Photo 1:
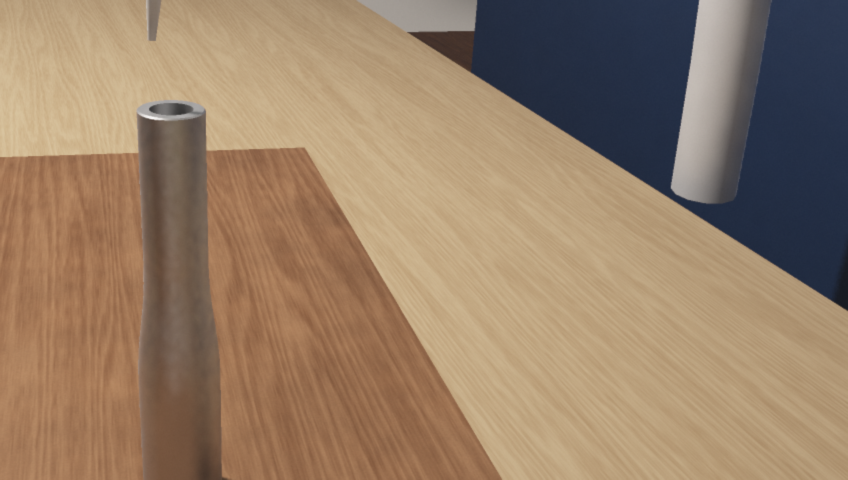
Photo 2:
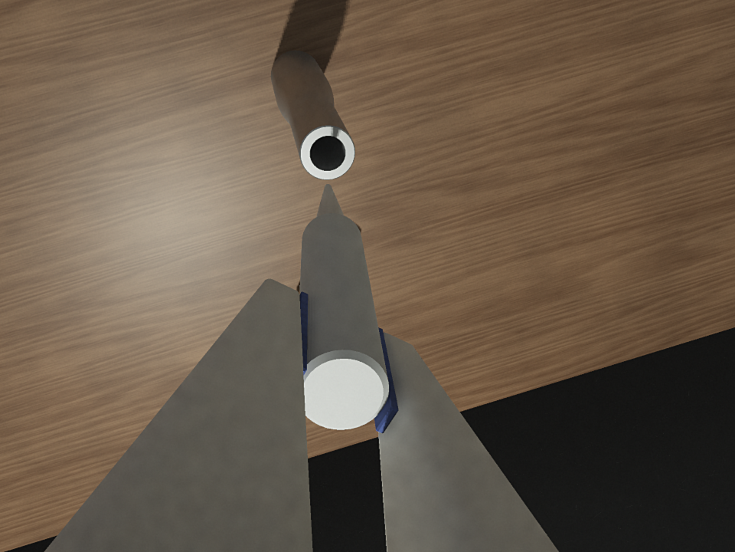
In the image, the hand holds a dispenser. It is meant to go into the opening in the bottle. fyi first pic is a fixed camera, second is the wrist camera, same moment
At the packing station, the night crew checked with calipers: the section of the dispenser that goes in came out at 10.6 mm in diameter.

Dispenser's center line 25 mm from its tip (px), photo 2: (329, 212)
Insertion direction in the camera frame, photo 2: [-0.17, -0.45, 0.88]
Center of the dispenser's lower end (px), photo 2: (328, 187)
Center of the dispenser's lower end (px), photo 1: (151, 40)
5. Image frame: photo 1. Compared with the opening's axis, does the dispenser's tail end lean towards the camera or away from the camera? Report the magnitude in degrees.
5 degrees away
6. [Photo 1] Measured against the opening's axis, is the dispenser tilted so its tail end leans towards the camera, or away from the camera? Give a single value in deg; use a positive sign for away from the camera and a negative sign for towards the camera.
5
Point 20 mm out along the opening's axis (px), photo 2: (335, 172)
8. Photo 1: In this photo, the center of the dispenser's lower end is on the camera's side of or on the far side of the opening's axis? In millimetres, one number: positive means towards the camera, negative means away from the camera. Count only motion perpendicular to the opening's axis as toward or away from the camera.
-3
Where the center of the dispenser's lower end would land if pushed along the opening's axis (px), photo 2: (321, 168)
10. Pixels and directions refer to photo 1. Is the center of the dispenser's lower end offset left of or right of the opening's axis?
Left
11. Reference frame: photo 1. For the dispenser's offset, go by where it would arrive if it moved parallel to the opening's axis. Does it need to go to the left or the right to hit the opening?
right
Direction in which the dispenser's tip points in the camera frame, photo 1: [-0.12, 0.95, 0.30]
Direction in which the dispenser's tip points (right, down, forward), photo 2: [-0.07, -0.40, 0.92]
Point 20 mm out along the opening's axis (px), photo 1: (169, 37)
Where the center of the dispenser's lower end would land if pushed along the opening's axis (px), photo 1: (154, 105)
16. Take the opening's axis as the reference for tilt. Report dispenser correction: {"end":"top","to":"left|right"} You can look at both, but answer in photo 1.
{"end":"top","to":"left"}
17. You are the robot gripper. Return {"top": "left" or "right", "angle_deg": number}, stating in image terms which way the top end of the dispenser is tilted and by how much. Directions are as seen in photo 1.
{"top": "right", "angle_deg": 5}
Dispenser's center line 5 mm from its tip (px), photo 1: (152, 21)
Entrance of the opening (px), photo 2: (327, 153)
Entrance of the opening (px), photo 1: (171, 109)
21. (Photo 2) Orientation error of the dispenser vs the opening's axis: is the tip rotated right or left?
Right
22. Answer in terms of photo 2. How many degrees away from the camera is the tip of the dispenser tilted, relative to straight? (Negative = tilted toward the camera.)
5°
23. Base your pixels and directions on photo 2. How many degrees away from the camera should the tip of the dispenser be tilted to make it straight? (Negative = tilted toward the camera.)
-5°
